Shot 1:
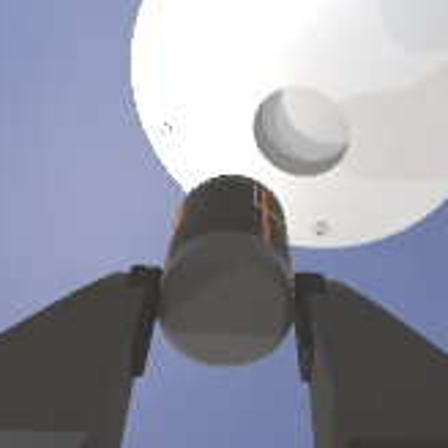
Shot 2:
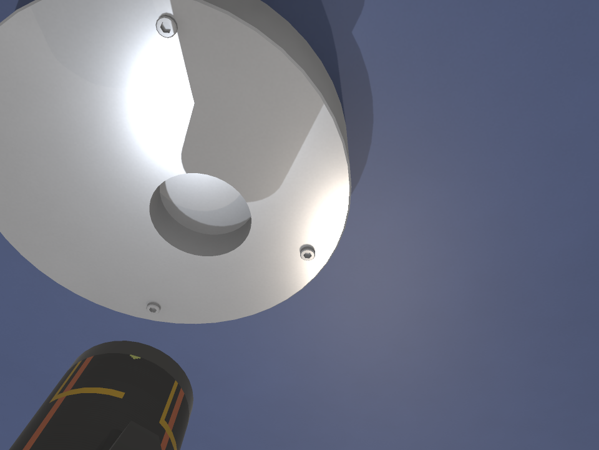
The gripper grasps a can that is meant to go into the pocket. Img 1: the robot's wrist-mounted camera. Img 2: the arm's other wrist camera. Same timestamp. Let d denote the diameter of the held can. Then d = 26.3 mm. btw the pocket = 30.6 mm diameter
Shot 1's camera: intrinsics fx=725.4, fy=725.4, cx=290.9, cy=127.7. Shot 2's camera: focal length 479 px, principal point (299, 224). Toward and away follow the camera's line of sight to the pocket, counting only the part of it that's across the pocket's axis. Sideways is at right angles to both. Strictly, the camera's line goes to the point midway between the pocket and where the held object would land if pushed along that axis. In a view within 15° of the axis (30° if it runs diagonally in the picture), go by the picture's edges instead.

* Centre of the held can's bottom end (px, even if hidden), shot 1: (231, 222)
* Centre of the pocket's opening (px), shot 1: (300, 132)
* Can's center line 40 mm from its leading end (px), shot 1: (226, 308)
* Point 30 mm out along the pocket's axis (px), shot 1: (278, 177)
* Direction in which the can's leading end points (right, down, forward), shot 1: [-0.06, -0.28, 0.96]
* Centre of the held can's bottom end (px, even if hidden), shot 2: (132, 389)
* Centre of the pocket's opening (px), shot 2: (200, 217)
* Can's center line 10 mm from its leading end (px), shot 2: (115, 423)
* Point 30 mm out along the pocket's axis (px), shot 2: (176, 287)
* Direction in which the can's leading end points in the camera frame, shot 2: [0.00, -0.33, 0.94]
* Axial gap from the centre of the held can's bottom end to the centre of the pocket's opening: 56 mm
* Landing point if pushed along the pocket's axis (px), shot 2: (191, 228)
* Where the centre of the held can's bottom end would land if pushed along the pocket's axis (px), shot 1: (283, 129)
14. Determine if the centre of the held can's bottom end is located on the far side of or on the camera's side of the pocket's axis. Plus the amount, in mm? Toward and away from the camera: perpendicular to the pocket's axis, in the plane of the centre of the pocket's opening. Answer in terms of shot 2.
Far side, 5 mm
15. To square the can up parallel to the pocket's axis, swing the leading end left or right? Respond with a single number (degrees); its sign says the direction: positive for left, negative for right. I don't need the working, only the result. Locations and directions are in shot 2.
5
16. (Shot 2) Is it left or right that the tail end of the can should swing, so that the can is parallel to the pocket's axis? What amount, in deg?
Right, 5 deg
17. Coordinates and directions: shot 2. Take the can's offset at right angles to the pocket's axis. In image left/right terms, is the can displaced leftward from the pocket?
Yes
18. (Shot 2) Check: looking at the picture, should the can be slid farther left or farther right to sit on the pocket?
Farther right
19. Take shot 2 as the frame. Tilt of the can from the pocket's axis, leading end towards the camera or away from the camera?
Away
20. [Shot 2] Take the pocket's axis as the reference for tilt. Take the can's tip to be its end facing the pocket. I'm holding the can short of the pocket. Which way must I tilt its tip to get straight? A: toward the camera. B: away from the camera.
A
